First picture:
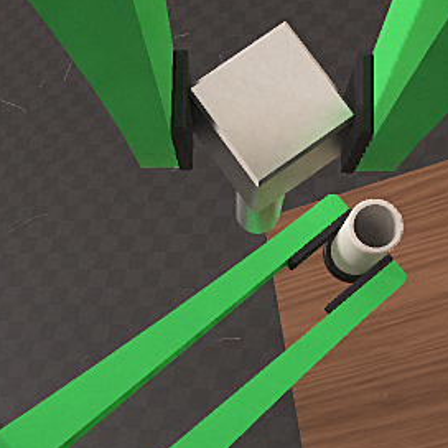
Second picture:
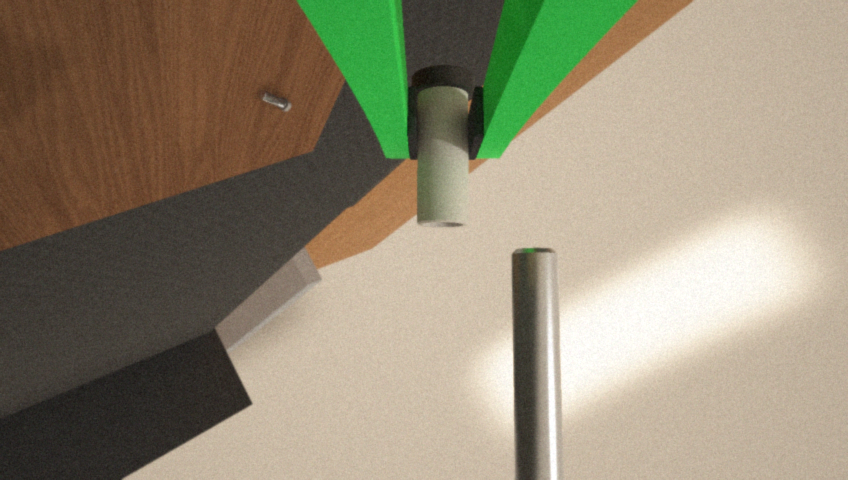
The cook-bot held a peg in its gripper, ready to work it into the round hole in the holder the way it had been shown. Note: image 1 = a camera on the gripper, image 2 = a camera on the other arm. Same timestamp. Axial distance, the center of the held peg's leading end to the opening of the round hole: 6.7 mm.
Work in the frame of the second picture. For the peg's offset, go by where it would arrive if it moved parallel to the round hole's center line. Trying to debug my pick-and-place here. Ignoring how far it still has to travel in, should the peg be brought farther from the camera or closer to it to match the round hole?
Farther
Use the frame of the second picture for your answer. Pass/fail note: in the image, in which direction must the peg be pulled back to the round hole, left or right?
Left
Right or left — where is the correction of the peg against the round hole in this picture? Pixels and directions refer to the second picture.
Left
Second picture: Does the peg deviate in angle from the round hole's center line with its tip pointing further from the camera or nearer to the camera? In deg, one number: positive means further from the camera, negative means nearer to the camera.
0
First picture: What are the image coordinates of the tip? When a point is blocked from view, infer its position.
[257, 213]
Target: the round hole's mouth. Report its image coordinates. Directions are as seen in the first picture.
[375, 226]
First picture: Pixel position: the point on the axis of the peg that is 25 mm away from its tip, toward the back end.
[261, 180]
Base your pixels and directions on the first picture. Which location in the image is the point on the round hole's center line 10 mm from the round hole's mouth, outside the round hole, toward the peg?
[384, 215]
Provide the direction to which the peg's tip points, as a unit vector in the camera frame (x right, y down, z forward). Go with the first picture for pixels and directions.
[0.00, 0.14, 0.99]
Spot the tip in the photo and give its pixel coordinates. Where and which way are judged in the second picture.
[534, 249]
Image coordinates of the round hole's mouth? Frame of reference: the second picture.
[442, 224]
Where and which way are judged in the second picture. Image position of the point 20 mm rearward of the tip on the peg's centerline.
[536, 358]
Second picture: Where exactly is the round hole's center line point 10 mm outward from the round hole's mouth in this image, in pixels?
[442, 269]
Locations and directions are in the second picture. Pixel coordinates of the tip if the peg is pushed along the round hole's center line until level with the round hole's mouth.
[533, 213]
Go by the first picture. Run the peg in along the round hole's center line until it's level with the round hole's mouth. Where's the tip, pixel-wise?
[256, 220]
